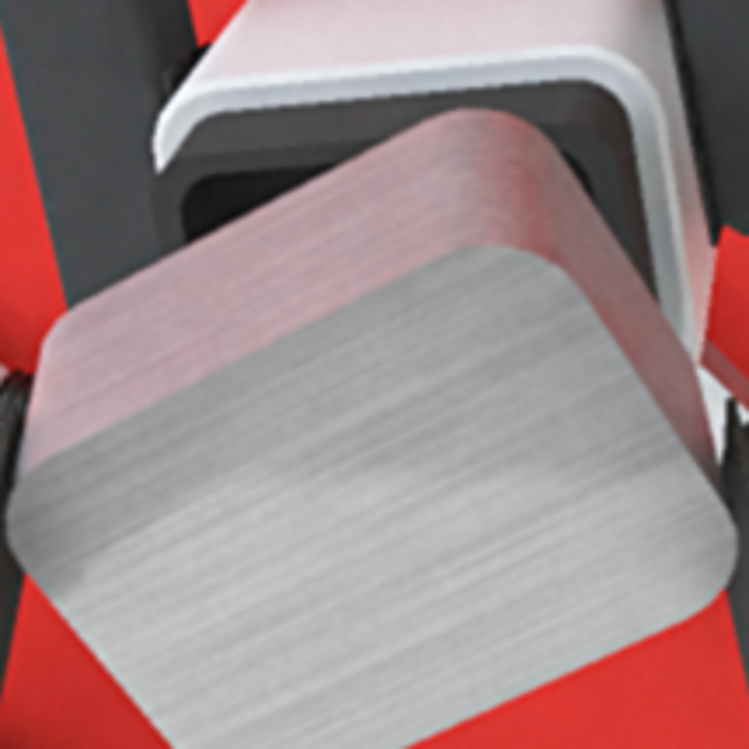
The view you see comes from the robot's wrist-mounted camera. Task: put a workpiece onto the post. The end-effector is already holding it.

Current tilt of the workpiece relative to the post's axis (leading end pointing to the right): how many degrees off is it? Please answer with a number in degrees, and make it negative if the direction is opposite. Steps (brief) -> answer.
Leading end at [370, 379]
10 mm back along its center line: [371, 469]
If it were straight, that would be at [338, 455]
The difference has a component of 35.7 px to the right
At about 15.56 px/mm, that's 35.7 / 15.56 = 2.3 mm
Its tail end leans asin(2.3 / 10) = 13° that way, so its leading end points to the left
Final answer: -13
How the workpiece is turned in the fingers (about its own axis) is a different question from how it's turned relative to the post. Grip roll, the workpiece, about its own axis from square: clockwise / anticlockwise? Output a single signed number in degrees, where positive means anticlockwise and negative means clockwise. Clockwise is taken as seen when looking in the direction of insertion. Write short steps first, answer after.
Across its leading end, its midline runs from [130, 500] to [624, 251]
Square in the fingers, that would run from [82, 382] to [659, 376]
So it's rolled about 31° anticlockwise
Final answer: 31
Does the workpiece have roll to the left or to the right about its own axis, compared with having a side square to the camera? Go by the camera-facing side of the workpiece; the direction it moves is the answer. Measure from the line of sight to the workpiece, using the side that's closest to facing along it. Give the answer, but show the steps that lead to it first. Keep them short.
Across its leading end, its midline runs from [130, 500] to [624, 251]
Square to the camera, that would run from [82, 382] to [659, 376]
So it's rolled about 31° to the left
Final answer: Left
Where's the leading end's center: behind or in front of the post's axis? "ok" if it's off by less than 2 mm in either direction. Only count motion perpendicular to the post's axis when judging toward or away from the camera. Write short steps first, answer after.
Leading end at [370, 379], post at [401, 305]
Gap along the axis ≈ 10.9 mm
Pushed straight on, it lands at [401, 305]
Its miss has a component of 0.2 px away from the viewer
Scale that way ≈ 11.96 px/mm
Offset = 0.2 / 11.96 = 0.0 mm
Final answer: ok
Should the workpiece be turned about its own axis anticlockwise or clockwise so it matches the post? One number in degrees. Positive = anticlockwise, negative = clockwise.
-20
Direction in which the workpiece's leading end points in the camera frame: [0.01, -0.43, 0.90]
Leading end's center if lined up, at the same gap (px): [370, 379]
